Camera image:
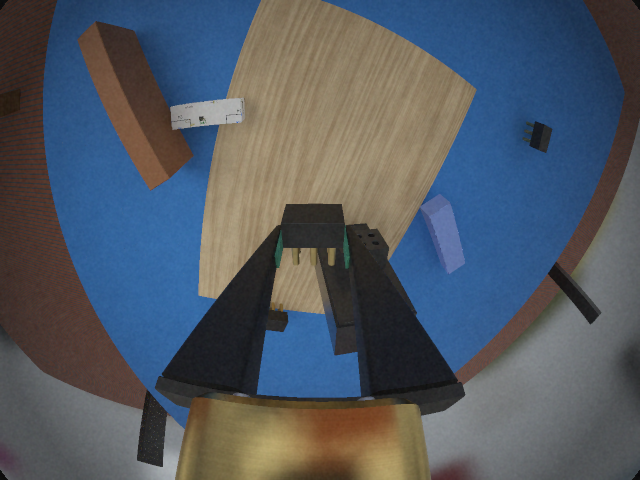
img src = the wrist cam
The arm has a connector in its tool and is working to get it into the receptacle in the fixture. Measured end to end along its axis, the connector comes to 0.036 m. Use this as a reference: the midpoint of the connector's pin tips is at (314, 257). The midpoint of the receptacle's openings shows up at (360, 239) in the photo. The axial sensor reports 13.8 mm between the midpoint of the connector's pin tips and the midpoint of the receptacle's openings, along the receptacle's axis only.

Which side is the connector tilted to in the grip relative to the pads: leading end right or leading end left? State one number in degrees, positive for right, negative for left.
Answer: 0

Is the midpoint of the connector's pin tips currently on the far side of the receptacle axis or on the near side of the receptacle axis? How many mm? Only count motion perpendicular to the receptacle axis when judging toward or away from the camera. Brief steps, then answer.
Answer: Leading end at (314, 257), receptacle at (360, 239)
Gap along the axis ≈ 13.8 mm
Pushed straight in, it lands at (314, 272)
Its miss has a component of 34.6 px to the near side
Scale that way ≈ 0.78 px/mm
Offset = 34.6 / 0.78 = 44.4 mm
Answer: near side, 44.4 mm

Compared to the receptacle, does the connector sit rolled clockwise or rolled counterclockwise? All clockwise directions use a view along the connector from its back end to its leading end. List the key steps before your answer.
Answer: Across its leading end, its midline runs from (294, 257) to (333, 257)
Matched to the receptacle, that would run from (294, 259) to (333, 255)
So it's rolled about 9° clockwise
Answer: clockwise

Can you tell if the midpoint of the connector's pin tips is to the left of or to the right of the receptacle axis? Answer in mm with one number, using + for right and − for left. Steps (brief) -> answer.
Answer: Leading end at (314, 257), receptacle at (360, 239)
Gap along the axis ≈ 13.8 mm
Pushed straight in, it lands at (314, 272)
Its miss has a component of 44.3 px left
Scale that way ≈ 1.25 px/mm
Offset = 44.3 / 1.25 = 35.4 mm
Answer: -35.4

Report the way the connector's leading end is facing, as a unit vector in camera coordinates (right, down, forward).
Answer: [0.00, 0.81, 0.58]

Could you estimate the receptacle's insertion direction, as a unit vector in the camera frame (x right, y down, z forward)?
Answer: [0.01, 0.82, 0.58]

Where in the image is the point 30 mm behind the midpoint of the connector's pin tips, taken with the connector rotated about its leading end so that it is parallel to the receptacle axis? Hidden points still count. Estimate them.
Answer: (312, 220)

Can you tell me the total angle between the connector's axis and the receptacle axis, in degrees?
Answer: 1°
